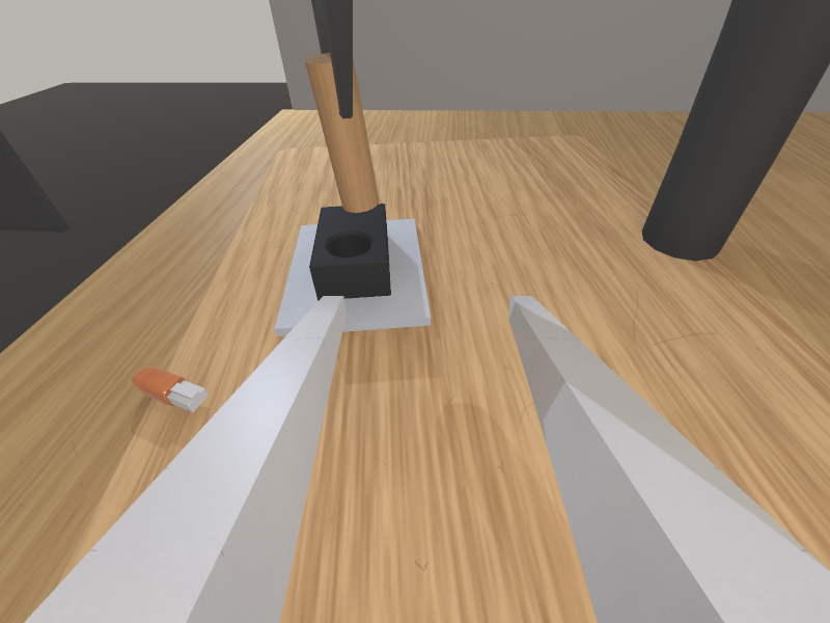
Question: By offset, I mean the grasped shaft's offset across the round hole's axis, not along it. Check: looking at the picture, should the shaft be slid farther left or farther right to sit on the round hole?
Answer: Farther left
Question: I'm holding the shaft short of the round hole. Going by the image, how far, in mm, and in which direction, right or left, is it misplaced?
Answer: 11.0 mm, right
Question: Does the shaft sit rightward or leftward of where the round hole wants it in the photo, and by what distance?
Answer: Rightward, 11.0 mm
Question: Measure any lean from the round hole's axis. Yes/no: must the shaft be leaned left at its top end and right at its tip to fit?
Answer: no
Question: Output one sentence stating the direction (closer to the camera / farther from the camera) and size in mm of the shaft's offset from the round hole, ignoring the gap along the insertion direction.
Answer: The shaft is 2.2 mm farther from the camera.
